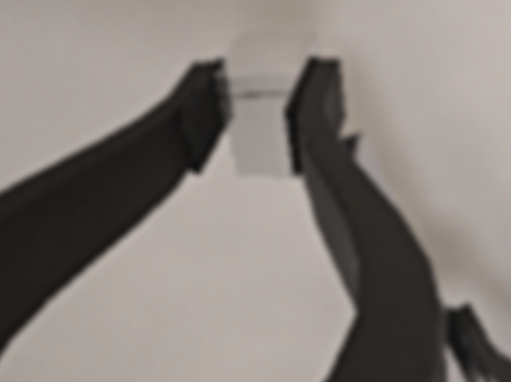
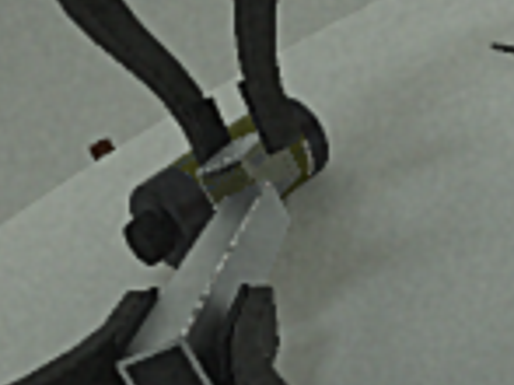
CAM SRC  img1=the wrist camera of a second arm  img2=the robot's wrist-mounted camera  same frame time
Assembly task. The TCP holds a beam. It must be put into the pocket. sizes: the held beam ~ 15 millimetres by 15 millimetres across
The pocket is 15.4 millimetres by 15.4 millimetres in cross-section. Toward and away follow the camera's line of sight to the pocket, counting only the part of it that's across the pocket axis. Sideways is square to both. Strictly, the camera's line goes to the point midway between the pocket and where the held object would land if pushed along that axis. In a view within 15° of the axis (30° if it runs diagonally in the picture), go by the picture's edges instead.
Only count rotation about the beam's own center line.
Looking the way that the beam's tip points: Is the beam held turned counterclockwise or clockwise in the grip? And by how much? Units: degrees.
counterclockwise, 21.1°

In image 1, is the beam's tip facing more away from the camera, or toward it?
toward

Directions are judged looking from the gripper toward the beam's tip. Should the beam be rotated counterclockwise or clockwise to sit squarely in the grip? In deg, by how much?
clockwise, 21.1°

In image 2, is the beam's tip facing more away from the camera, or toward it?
away

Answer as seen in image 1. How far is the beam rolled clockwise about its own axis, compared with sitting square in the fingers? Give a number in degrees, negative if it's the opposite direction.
21.1
